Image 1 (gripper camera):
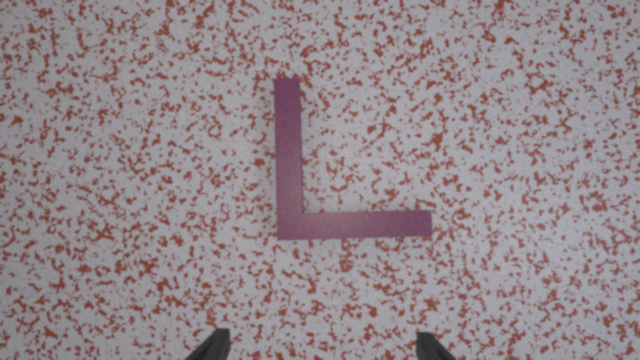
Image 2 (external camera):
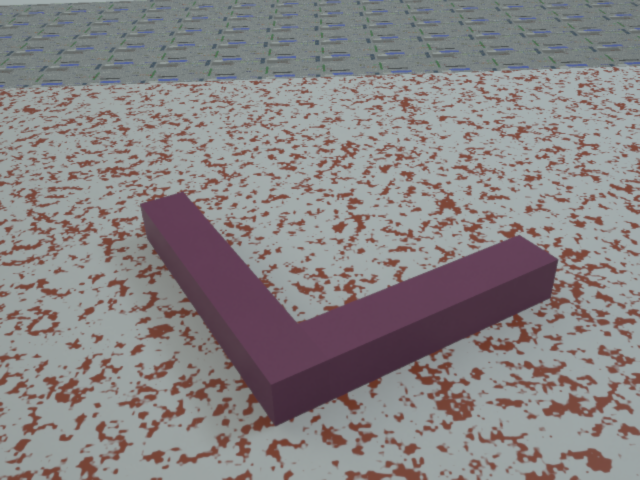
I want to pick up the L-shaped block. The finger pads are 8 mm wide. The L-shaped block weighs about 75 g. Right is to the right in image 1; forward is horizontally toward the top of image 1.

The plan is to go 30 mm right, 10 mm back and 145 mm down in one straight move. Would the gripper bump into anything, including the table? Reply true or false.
false
